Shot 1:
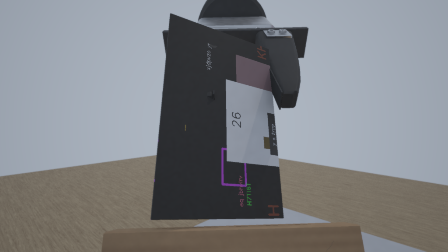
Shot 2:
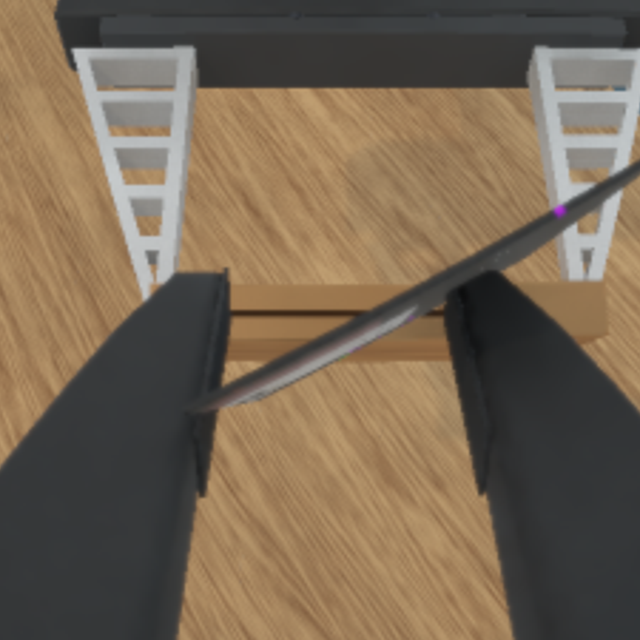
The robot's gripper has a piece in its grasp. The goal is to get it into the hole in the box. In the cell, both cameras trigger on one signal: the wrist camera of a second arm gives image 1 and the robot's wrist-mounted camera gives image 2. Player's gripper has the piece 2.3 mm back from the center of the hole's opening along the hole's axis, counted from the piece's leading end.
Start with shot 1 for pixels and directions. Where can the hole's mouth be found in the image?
(233, 226)

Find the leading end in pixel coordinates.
(225, 219)

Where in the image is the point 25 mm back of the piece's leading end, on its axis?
(225, 152)

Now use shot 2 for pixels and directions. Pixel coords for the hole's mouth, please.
(377, 313)

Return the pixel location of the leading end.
(393, 328)

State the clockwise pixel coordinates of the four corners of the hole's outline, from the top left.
(232, 309), (520, 307), (520, 314), (232, 317)

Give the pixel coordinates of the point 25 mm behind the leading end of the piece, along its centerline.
(402, 318)

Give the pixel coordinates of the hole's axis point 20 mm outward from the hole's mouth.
(384, 297)

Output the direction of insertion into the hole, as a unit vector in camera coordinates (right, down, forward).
[0.00, 0.33, 0.94]

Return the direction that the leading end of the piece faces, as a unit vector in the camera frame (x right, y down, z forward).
[0.02, 0.28, 0.96]

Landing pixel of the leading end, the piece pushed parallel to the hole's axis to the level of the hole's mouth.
(393, 329)

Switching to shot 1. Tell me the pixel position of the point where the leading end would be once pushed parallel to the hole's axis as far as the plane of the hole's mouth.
(225, 226)

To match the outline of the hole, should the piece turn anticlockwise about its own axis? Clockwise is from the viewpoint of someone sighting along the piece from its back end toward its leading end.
no

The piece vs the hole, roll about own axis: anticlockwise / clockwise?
anticlockwise

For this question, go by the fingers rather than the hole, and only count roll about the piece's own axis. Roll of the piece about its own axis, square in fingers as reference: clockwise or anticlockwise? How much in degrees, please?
anticlockwise, 28°

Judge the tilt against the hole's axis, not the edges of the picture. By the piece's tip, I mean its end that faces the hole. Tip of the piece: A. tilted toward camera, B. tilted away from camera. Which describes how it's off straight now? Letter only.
A

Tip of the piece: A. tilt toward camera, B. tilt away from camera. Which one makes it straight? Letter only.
B

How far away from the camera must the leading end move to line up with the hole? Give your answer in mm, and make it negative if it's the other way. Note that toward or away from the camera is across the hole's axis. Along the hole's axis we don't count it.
-2.9

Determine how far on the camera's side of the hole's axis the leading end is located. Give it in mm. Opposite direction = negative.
-2.9

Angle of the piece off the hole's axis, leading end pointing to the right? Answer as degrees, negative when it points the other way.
-1
